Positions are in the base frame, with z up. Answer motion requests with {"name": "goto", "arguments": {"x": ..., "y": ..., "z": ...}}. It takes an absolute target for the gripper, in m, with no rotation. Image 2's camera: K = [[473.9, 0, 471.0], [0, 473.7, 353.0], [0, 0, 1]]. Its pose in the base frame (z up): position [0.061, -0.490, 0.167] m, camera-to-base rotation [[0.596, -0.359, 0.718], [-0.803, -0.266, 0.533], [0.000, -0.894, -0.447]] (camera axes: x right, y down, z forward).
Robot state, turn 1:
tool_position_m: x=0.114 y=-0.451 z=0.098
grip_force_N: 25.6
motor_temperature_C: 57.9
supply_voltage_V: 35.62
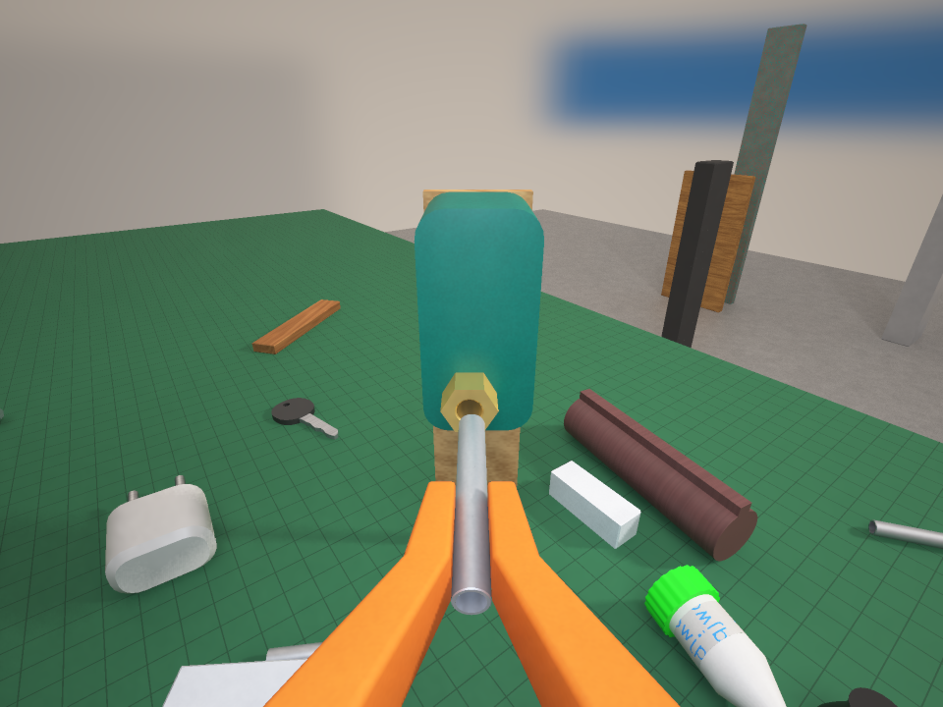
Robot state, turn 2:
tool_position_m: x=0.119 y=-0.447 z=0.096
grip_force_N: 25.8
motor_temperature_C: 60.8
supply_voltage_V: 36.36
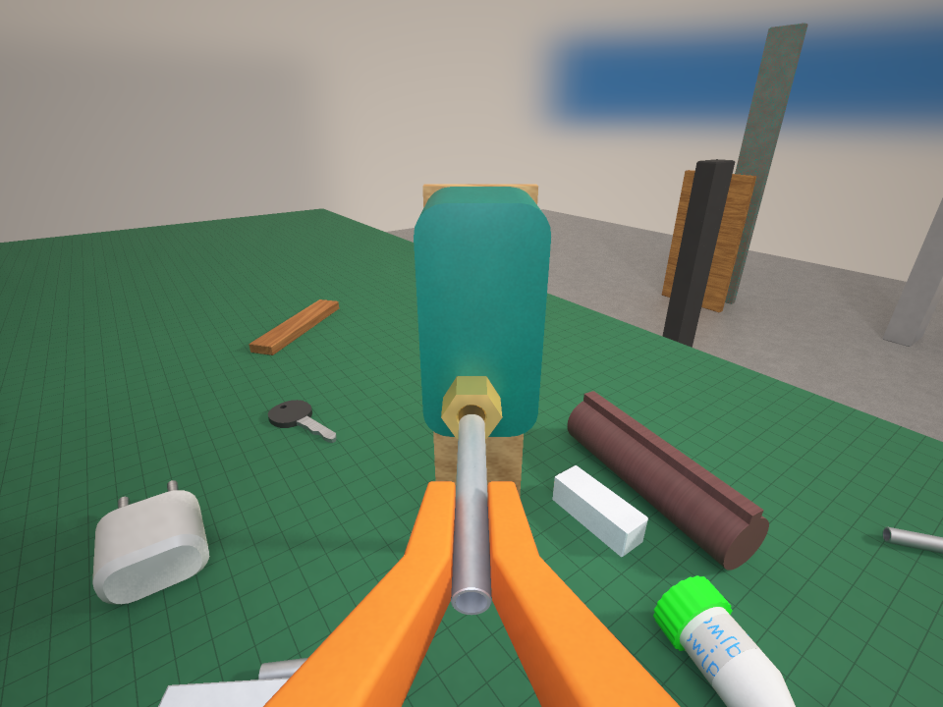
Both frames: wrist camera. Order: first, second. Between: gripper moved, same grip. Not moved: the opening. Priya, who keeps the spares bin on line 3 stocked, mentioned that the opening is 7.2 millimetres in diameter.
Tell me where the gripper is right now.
x=0.119 y=-0.447 z=0.096
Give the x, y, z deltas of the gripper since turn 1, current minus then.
x=0.005 y=0.004 z=-0.002
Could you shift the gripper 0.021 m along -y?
{"name": "goto", "arguments": {"x": 0.119, "y": -0.468, "z": 0.096}}
